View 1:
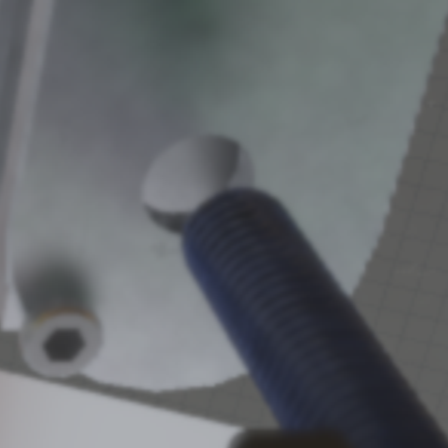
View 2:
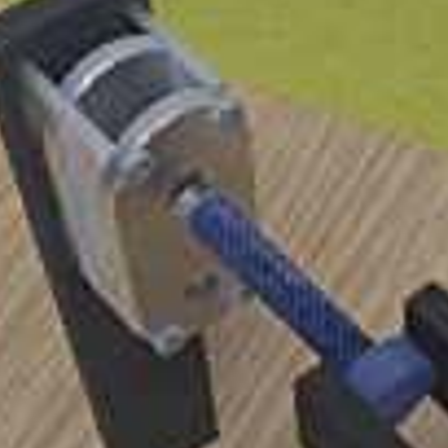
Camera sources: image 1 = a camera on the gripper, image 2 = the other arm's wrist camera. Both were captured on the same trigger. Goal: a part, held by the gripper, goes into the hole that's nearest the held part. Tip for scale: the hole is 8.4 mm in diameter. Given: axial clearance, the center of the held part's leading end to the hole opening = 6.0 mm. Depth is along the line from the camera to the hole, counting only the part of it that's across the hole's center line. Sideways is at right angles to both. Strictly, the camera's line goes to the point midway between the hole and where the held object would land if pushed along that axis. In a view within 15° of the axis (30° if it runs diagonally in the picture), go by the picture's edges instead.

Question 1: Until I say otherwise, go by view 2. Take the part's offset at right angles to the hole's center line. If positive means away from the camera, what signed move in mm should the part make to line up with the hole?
+1.3 mm
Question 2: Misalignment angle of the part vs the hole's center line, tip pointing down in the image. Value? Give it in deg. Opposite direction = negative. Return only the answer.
0.0
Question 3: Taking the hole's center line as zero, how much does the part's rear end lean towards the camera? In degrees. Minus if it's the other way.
0.0
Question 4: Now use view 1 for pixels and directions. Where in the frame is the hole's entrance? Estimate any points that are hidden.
(198, 185)
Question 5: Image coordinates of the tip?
(232, 233)
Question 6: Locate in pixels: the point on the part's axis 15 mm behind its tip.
(299, 336)
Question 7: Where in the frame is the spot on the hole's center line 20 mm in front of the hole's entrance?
(281, 316)
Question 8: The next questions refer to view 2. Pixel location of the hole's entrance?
(190, 192)
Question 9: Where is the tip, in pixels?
(206, 212)
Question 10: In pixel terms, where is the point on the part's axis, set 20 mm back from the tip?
(281, 285)
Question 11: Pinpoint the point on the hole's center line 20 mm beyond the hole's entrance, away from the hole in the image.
(263, 263)
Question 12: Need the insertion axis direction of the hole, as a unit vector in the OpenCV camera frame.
[-0.63, -0.66, 0.41]
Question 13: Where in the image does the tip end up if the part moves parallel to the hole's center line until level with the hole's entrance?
(184, 192)
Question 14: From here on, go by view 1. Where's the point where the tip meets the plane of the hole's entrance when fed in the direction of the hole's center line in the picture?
(209, 196)
